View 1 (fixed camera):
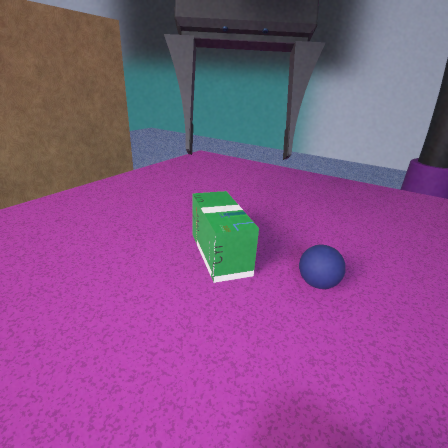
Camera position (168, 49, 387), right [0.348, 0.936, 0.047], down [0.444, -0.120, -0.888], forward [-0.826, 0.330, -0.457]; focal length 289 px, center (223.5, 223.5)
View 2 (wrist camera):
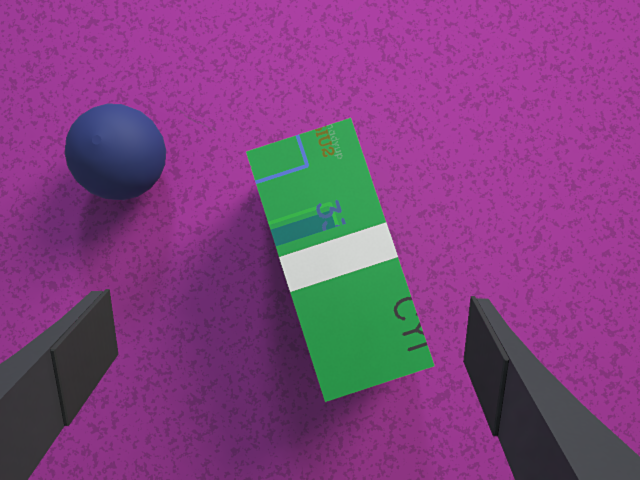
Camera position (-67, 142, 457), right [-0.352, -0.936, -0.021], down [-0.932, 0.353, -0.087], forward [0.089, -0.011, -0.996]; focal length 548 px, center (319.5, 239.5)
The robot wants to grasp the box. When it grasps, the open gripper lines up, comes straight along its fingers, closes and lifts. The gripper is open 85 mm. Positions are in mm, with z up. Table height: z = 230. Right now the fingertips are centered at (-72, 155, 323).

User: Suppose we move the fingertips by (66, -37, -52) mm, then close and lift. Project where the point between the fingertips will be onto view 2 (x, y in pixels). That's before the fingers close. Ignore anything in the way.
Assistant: (335, 98)

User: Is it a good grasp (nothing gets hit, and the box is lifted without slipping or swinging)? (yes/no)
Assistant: no
